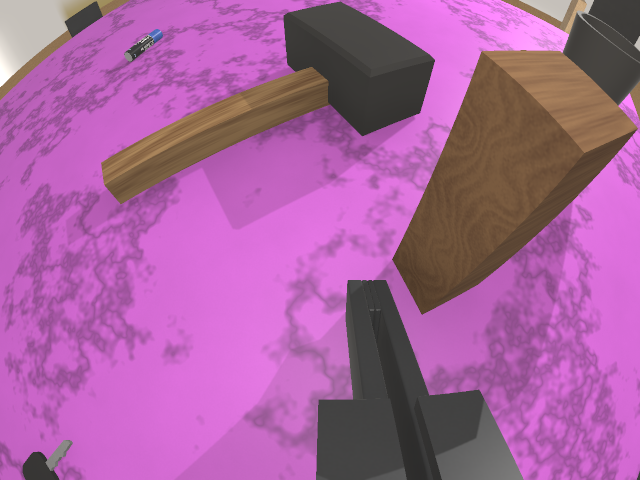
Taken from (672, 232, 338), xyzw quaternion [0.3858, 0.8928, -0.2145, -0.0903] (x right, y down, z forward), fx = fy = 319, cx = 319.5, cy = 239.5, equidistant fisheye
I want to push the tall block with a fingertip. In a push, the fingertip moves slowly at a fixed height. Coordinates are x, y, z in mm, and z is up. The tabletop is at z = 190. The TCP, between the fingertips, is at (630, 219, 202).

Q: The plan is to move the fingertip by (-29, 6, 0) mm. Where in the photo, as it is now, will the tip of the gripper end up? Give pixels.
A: (413, 265)

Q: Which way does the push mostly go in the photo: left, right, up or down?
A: right

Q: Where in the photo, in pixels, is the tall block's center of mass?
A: (485, 213)

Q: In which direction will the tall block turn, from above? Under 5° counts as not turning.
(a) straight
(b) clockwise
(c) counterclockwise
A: b
